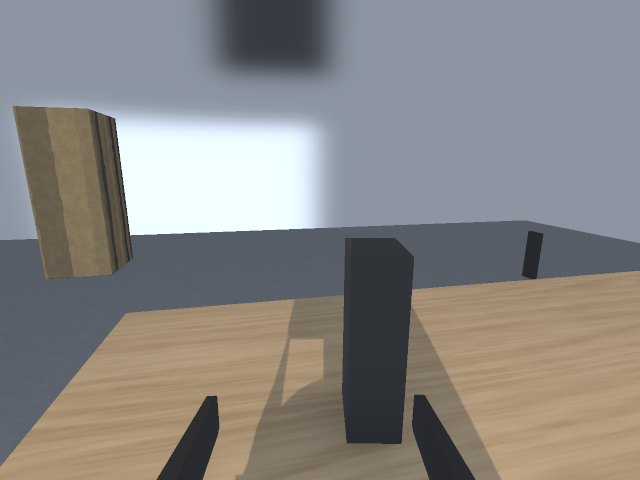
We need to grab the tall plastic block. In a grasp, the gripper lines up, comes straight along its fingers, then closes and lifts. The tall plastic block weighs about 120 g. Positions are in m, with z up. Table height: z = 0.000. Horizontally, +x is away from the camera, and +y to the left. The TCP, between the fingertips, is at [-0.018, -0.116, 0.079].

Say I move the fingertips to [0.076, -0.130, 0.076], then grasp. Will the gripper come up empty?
Yes.

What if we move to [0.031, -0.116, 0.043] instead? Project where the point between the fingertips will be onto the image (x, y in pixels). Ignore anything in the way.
[317, 399]

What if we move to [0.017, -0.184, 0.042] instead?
[480, 425]

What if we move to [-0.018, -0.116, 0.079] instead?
[316, 408]

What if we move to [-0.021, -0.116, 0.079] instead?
[315, 419]

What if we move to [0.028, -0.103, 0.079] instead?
[286, 331]

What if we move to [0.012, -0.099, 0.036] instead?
[274, 447]
